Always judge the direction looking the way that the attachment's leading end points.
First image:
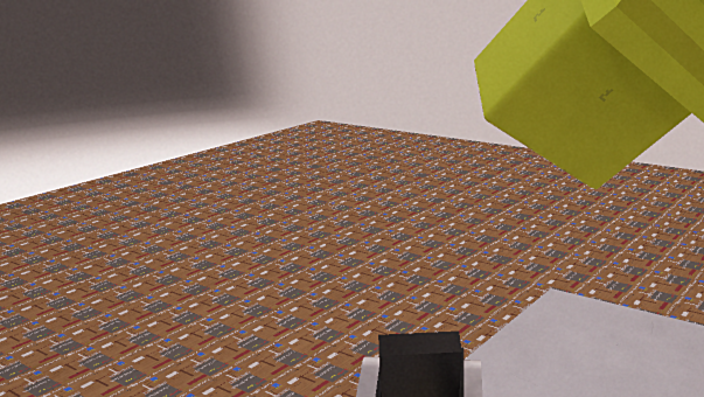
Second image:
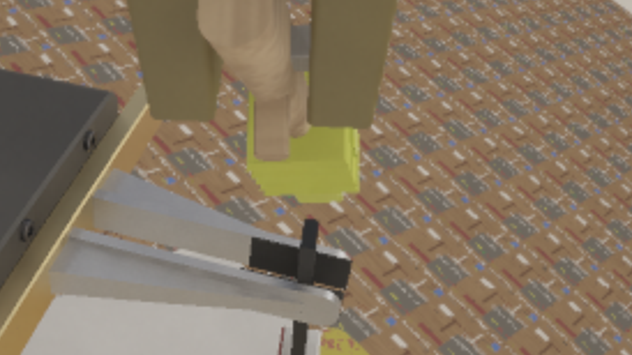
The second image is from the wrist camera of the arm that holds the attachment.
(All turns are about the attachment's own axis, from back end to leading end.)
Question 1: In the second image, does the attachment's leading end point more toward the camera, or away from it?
Away

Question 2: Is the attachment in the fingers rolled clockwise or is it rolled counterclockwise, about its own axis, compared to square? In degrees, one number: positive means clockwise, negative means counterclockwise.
-2.3
